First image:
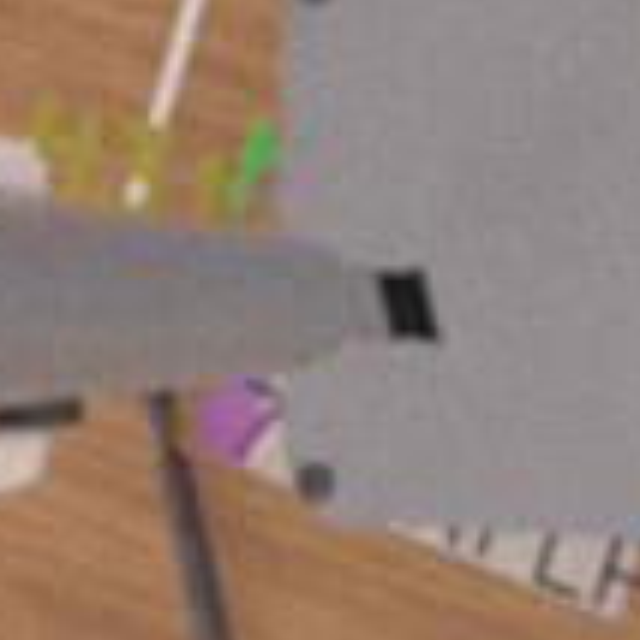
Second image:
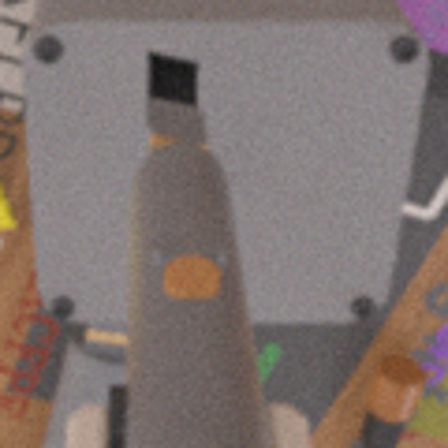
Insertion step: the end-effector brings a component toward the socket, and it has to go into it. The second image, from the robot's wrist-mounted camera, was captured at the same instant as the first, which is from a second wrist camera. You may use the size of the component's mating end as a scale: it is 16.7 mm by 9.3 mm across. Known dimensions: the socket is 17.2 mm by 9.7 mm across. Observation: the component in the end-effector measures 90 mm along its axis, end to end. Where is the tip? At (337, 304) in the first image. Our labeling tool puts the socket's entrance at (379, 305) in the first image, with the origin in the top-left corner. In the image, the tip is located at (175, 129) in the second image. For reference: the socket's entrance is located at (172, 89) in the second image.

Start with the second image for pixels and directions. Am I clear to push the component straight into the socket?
Yes. It's lined up and straight, so push it straight in.
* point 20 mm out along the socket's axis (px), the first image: (318, 304)
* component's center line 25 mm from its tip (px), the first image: (243, 303)
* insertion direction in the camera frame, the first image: [0.33, 0.01, 0.94]
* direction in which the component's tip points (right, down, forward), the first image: [0.33, 0.01, 0.94]
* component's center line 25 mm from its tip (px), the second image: (181, 219)
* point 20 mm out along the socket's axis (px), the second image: (176, 148)
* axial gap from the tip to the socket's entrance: 14.2 mm
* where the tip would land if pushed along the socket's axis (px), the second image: (172, 89)
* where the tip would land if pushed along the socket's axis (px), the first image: (379, 305)
